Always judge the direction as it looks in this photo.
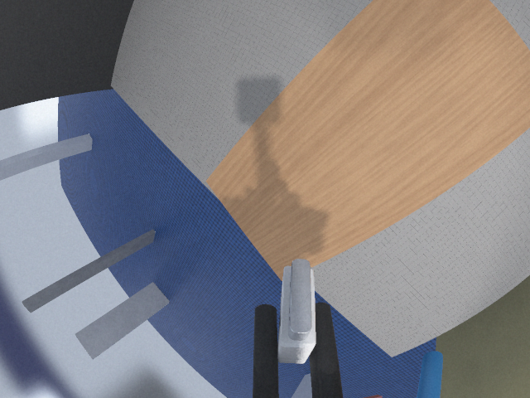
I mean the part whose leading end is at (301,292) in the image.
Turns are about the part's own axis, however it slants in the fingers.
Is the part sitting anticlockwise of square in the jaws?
No

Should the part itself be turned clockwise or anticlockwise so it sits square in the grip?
Anticlockwise
